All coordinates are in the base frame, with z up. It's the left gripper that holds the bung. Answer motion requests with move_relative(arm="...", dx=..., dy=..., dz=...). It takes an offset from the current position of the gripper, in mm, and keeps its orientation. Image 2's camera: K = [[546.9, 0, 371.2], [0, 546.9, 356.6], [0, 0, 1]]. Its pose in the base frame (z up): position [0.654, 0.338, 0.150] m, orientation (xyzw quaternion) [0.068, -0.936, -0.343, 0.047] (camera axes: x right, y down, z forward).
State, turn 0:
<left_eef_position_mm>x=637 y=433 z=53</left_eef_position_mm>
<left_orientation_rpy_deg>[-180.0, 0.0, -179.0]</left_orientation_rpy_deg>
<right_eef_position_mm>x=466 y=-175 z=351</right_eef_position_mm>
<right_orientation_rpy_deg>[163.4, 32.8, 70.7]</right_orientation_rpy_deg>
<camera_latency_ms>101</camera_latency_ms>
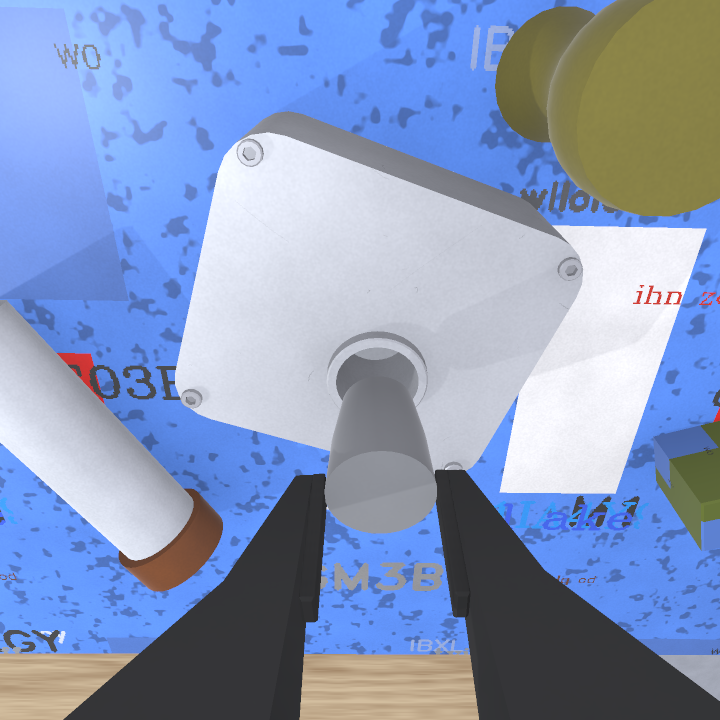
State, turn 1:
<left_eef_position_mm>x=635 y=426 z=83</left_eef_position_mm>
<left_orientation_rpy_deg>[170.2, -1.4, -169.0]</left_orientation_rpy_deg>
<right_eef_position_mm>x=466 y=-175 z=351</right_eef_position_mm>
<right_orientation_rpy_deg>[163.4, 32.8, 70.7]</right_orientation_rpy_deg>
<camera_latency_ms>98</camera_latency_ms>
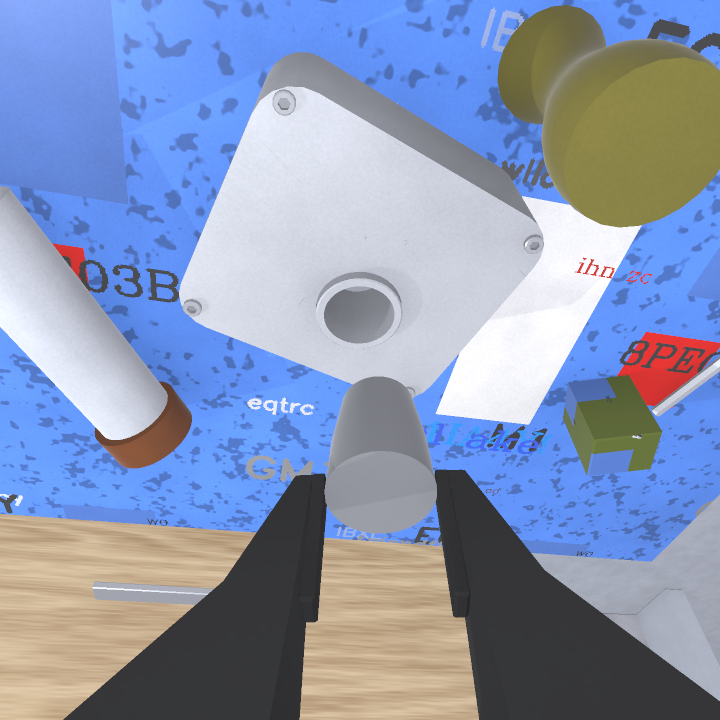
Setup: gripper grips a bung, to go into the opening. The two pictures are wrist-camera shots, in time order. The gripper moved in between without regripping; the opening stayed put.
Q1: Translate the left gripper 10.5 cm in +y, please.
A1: move_relative(arm="left", dx=0, dy=105, dz=0)
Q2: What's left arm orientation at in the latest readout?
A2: [170.2, -1.4, -169.0]
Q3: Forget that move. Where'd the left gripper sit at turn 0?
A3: x=637 y=433 z=53
